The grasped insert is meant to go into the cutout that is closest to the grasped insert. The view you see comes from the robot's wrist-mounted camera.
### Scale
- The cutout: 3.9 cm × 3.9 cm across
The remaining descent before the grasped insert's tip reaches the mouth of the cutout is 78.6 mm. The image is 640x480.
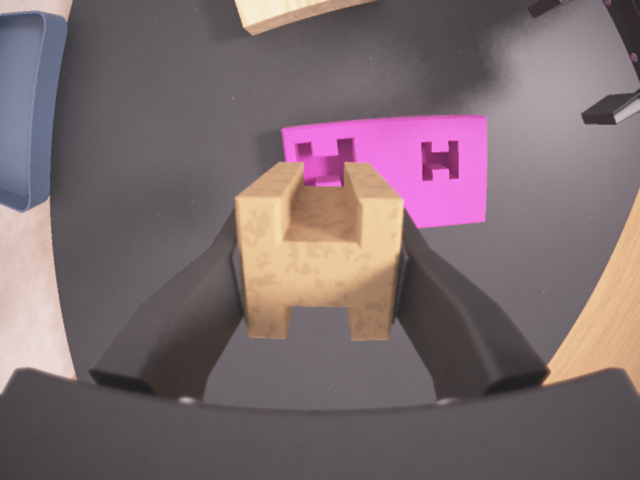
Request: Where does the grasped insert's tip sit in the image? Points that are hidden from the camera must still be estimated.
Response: x=323, y=204
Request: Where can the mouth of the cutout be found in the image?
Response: x=326, y=169
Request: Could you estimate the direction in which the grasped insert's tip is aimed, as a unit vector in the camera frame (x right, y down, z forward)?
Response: [0.03, -0.31, 0.95]
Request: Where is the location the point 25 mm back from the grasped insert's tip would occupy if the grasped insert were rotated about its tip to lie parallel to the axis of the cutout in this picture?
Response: x=322, y=224
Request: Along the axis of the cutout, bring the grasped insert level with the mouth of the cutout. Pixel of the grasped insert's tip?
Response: x=325, y=170
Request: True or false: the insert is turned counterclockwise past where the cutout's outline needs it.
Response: False
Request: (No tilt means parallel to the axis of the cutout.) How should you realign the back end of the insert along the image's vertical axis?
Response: Tilt it down
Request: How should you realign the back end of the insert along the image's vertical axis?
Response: Tilt it down
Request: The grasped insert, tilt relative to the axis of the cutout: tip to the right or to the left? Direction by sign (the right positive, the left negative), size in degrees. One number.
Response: 0
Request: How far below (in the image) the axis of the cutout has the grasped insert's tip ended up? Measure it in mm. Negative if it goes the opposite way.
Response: +0.7
